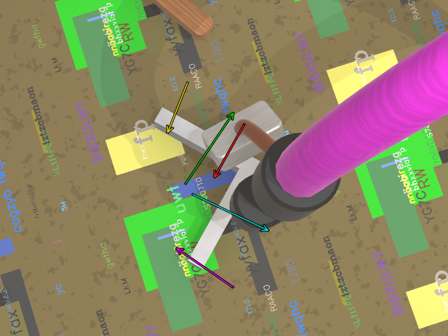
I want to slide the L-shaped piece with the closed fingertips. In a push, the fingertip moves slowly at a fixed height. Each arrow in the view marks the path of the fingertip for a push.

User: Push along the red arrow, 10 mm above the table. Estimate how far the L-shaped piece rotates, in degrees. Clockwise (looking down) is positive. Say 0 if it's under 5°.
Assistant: 0
